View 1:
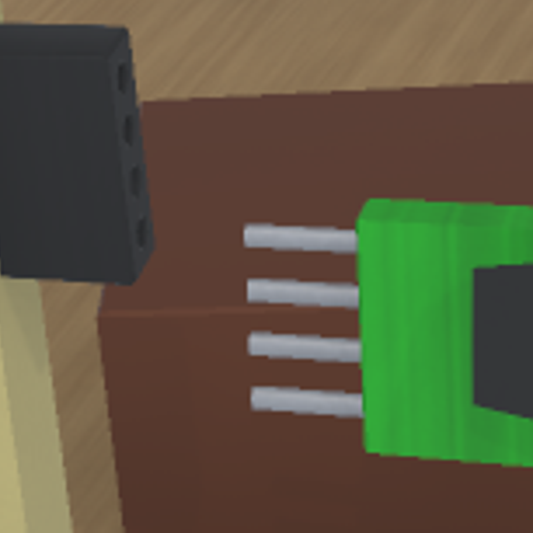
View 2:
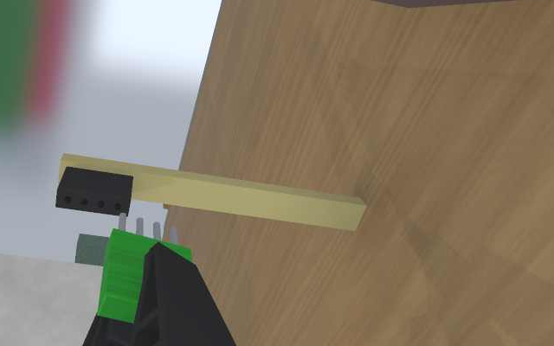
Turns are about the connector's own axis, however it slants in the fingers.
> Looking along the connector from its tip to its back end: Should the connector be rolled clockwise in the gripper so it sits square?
No
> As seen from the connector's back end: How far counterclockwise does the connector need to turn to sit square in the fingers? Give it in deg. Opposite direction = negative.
-19
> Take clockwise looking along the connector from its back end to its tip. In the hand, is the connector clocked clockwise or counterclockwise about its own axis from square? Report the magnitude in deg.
Counterclockwise, 19°
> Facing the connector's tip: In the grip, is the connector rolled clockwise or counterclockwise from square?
Clockwise
